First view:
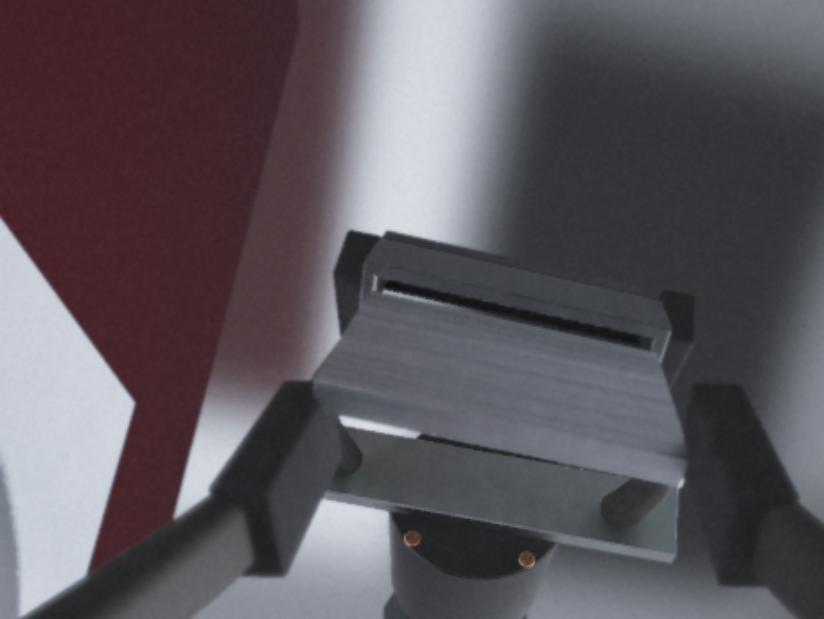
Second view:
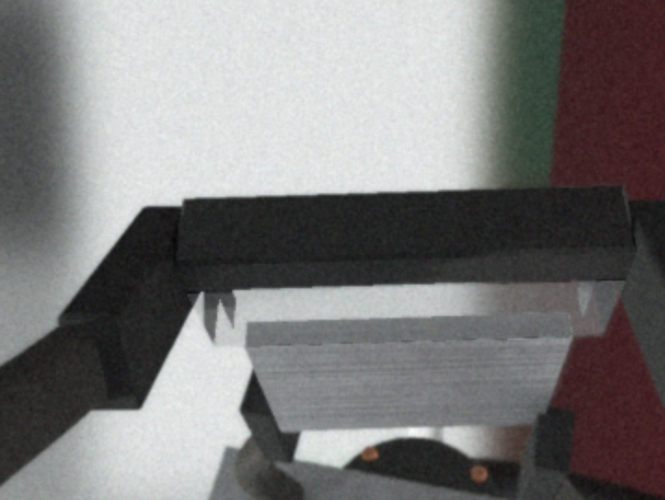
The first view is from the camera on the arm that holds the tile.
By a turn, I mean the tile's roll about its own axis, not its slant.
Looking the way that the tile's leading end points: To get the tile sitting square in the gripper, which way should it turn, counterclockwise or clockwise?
counterclockwise
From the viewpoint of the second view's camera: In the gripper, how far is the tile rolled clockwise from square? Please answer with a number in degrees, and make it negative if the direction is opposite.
-13
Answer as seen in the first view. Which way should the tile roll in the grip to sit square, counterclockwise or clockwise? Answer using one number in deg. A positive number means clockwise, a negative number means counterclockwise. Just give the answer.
-13
